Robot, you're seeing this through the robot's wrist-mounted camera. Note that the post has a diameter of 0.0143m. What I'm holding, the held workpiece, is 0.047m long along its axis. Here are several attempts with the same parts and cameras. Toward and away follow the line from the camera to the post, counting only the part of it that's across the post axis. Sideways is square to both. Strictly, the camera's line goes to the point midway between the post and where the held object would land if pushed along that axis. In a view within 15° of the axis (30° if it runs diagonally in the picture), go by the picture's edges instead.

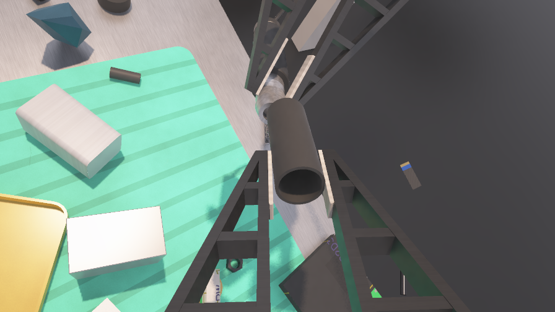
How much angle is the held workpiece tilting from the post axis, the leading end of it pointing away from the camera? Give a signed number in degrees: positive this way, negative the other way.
-2

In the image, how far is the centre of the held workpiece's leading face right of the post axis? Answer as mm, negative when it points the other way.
6

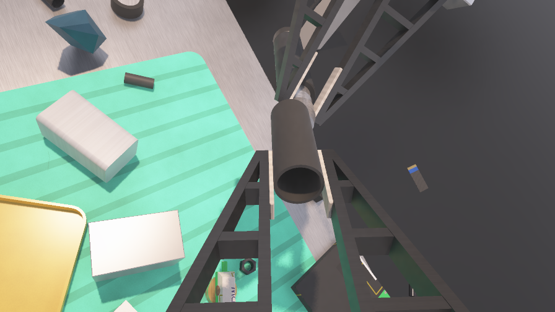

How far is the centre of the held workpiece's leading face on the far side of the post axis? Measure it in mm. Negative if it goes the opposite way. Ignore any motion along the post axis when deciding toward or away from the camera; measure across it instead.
-7

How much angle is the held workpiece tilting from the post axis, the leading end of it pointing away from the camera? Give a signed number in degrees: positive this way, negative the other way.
0

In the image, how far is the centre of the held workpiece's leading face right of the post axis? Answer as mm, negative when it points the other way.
-5

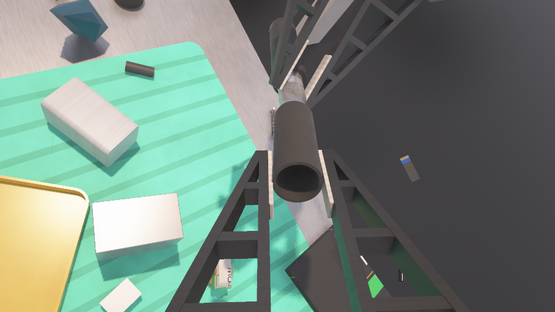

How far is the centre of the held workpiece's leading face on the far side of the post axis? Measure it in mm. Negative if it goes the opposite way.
-6

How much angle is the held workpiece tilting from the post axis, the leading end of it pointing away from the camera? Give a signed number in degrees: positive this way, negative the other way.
4

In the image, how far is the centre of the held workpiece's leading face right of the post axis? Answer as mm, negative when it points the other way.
-1

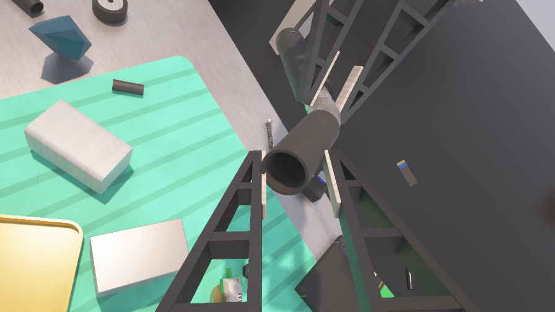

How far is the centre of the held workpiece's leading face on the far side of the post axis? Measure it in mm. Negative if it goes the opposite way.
-3

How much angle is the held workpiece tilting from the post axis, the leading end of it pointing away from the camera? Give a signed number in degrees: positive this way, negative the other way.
22

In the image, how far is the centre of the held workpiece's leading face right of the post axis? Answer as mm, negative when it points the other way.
-4

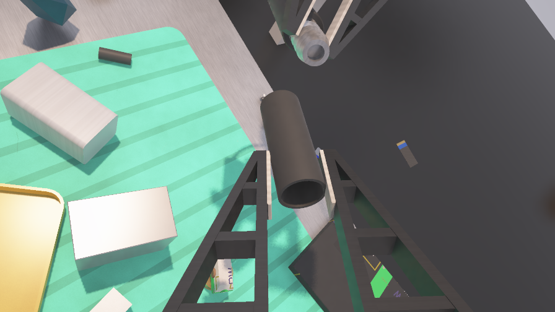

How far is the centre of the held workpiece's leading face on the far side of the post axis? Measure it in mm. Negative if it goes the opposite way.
13

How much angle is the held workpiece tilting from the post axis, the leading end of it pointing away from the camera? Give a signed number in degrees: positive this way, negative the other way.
-12

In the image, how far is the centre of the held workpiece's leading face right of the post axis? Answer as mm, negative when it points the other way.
-22

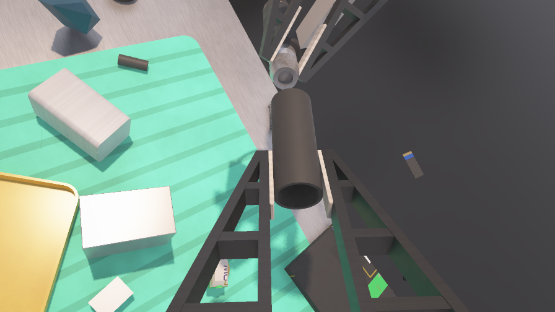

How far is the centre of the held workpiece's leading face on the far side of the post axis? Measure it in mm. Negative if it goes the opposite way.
4

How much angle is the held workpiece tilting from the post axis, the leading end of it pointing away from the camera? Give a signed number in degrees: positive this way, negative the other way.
-15

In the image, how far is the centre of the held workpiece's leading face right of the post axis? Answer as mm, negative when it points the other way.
1

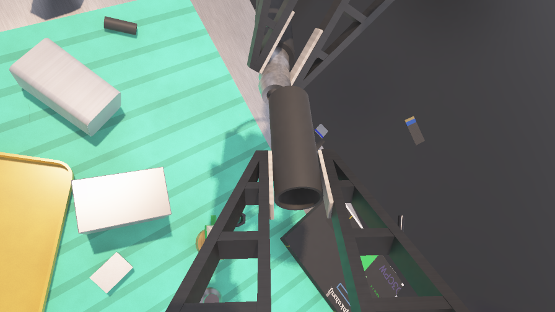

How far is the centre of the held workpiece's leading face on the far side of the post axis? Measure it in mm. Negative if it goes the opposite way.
2

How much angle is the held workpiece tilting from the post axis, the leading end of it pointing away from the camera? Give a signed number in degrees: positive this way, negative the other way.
-10

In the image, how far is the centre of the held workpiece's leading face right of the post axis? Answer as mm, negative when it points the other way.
6

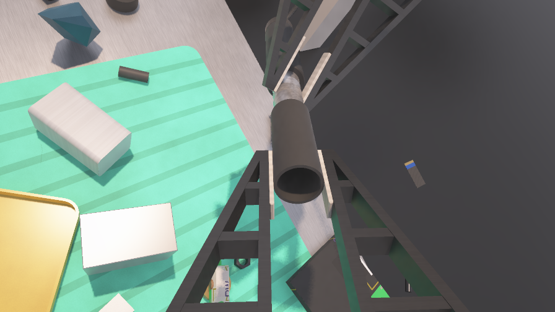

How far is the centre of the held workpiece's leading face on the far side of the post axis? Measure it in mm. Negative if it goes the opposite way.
0

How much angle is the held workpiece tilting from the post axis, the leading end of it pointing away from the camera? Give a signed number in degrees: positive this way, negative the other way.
0

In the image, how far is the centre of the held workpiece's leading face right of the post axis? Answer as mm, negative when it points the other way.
0
